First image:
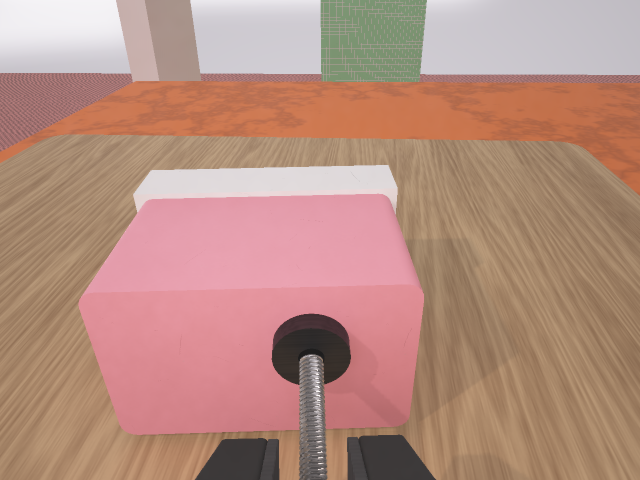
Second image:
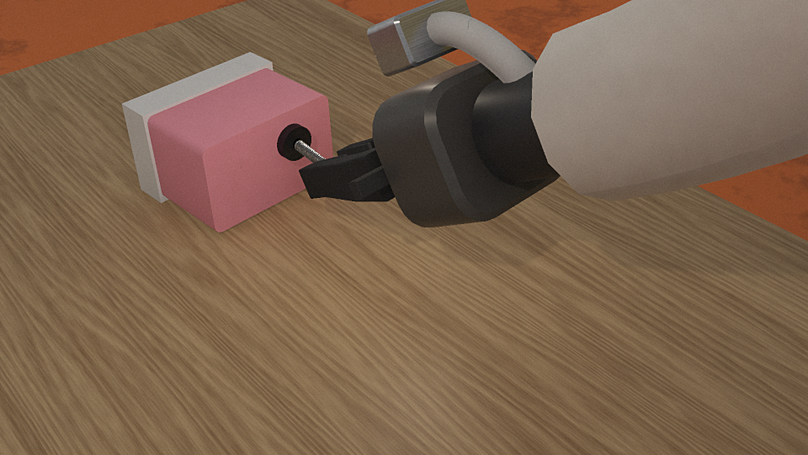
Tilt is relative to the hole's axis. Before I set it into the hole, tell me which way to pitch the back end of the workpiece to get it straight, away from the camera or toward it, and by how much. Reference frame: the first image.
Toward the camera by 11.1°

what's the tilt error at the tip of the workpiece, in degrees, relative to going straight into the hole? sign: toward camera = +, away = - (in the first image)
+11.1°
